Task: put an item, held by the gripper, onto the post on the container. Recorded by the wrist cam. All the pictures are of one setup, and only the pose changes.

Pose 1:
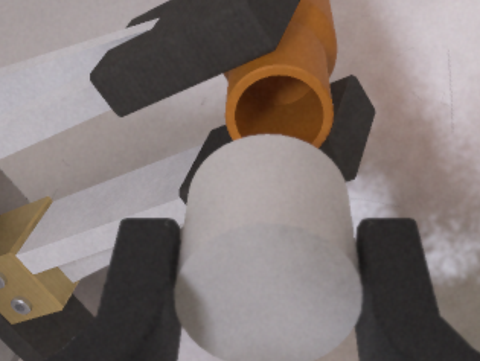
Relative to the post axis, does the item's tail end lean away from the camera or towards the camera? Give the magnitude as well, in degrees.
away, 1°

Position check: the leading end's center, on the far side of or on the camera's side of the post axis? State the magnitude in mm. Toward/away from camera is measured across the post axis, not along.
far side, 1.5 mm
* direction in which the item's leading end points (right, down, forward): [0.00, -0.59, 0.81]

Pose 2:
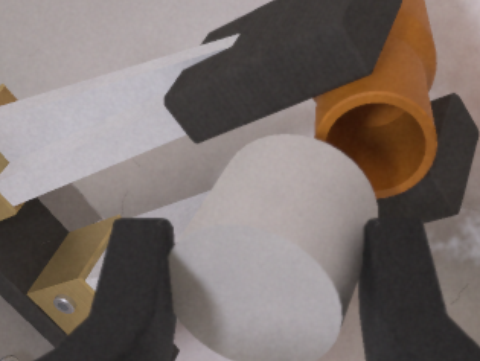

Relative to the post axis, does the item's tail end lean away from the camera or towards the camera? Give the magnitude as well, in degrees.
away, 1°

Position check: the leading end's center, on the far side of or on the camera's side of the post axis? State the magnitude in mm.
far side, 3.4 mm
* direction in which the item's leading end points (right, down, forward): [0.30, -0.59, 0.75]

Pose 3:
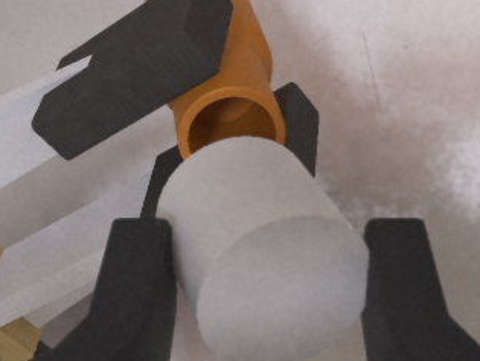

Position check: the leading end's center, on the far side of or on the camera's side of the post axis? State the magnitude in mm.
camera's side, 1.2 mm
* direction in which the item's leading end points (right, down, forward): [-0.33, -0.53, 0.78]

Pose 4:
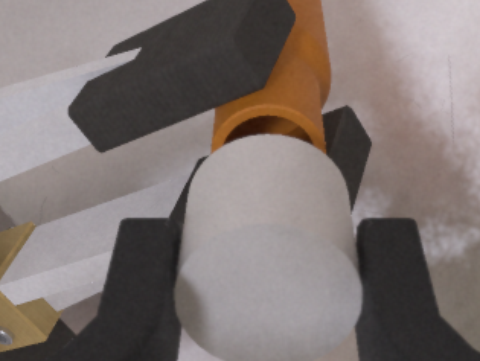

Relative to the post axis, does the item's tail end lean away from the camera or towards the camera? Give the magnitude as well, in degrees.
0°

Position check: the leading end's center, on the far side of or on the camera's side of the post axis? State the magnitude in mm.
0.0 mm
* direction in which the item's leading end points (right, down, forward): [0.00, -0.59, 0.81]

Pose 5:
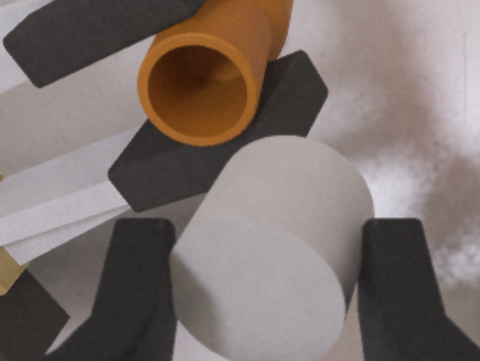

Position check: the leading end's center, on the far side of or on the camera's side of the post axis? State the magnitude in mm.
far side, 7.4 mm
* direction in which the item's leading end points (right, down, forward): [0.26, -0.56, 0.79]

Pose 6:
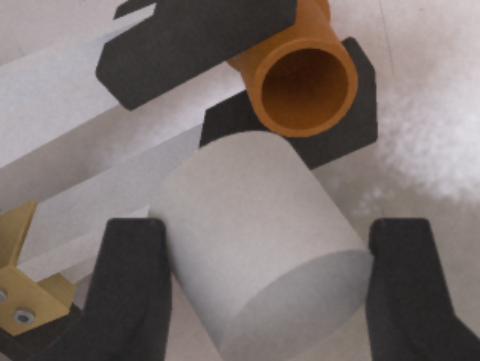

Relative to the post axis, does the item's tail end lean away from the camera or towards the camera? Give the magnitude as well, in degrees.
away, 21°
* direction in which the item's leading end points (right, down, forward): [-0.48, -0.72, 0.49]

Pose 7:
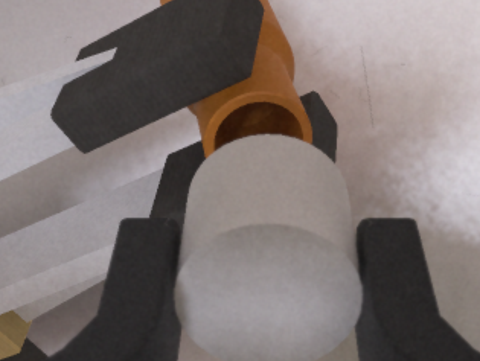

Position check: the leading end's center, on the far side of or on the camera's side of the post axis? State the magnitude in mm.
camera's side, 1.3 mm
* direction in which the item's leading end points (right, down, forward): [0.00, -0.59, 0.81]

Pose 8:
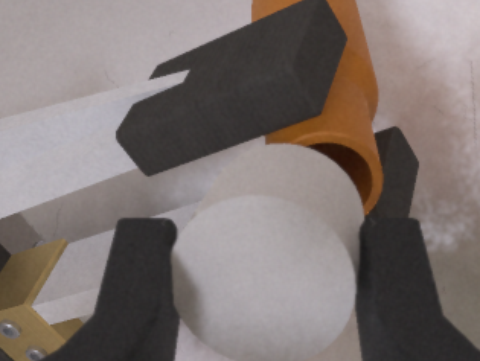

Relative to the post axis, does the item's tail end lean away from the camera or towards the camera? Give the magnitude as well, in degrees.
towards, 14°
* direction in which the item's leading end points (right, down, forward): [0.15, -0.39, 0.91]
